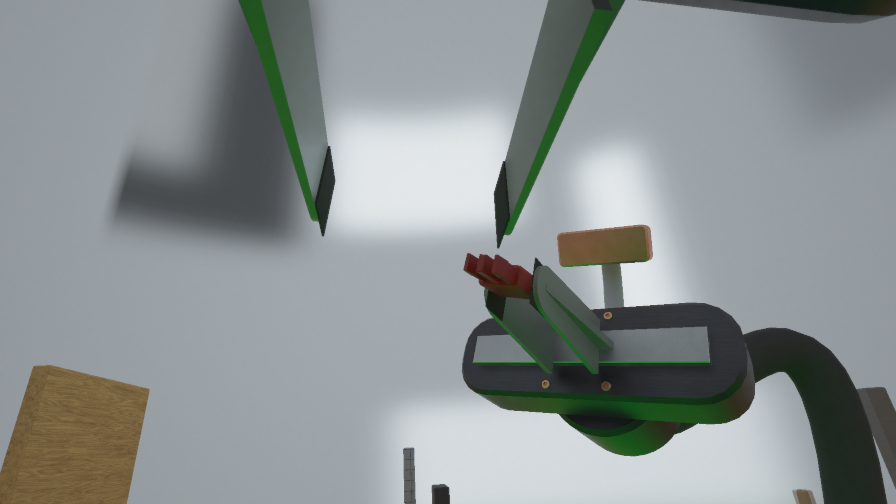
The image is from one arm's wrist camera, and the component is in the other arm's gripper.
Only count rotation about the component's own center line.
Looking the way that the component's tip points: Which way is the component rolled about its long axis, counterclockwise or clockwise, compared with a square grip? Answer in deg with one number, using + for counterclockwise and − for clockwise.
10.1
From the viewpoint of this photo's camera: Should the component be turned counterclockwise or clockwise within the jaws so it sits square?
counterclockwise
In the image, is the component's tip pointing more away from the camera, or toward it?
toward
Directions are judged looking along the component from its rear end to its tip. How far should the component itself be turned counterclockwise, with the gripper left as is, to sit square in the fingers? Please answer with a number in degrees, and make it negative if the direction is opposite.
-10.1
